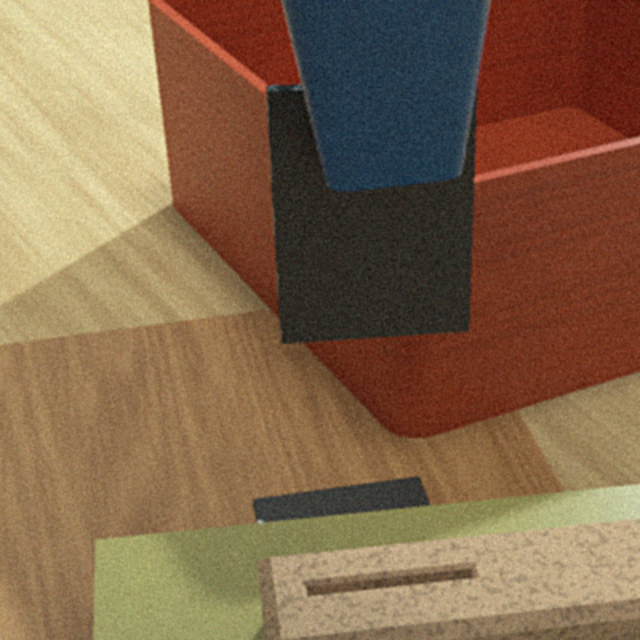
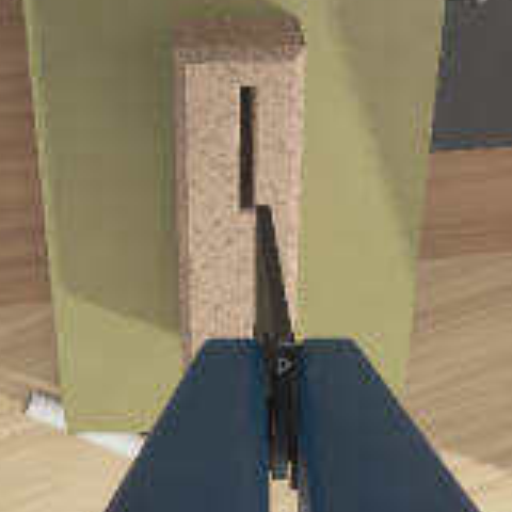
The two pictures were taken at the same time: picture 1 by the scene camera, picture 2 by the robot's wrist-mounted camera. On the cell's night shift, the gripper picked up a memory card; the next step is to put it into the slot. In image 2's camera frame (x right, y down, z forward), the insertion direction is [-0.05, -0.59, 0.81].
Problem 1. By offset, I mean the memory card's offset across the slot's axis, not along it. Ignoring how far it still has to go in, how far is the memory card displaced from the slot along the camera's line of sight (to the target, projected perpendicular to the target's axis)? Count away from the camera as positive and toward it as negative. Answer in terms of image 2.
-1 mm

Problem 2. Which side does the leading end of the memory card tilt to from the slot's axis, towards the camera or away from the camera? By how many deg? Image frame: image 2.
Towards, 1°
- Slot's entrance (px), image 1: [390, 579]
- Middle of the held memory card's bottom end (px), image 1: [375, 334]
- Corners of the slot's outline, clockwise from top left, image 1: [305, 582], [471, 564], [474, 575], [307, 593]
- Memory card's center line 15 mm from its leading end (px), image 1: [374, 224]
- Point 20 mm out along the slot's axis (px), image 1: [387, 465]
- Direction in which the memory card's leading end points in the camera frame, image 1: [-0.03, 0.79, 0.62]
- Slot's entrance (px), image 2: [246, 151]
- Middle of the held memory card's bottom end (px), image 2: [261, 272]
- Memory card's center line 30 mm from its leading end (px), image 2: [281, 403]
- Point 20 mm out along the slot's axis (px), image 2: [253, 209]
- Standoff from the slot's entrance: 40 mm
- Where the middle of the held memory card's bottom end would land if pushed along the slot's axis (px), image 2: [245, 145]
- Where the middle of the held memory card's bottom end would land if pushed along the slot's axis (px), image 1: [383, 580]
